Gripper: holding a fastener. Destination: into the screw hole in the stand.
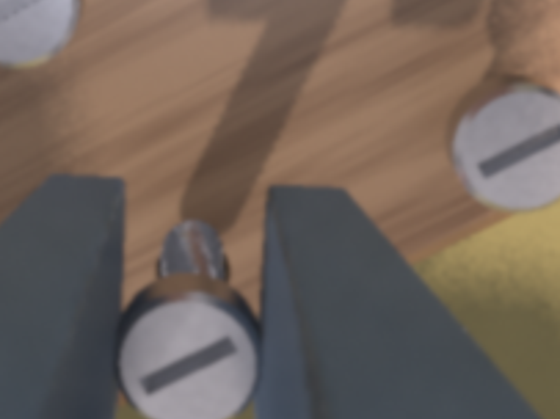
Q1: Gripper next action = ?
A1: Move the fastener 3 mm to the far side. Then slide it straight in.

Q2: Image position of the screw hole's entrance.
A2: (192, 271)

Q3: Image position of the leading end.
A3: (192, 248)

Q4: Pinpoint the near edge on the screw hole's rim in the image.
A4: (194, 236)

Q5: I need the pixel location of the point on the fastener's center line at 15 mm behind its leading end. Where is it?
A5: (190, 311)

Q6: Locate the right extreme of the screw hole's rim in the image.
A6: (230, 273)

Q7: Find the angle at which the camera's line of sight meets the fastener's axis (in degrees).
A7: 17

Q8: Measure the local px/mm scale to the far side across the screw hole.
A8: 11.6

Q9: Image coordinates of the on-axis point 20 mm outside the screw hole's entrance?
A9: (189, 362)

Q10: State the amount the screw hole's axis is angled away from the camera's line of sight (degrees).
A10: 18

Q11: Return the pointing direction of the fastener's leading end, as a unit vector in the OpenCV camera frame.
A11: [0.11, -0.23, 0.97]

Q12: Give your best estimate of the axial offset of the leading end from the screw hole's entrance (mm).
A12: 2

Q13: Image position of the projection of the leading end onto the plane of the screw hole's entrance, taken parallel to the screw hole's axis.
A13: (193, 241)

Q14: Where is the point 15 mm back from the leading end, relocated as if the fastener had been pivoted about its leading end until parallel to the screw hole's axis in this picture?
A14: (189, 311)
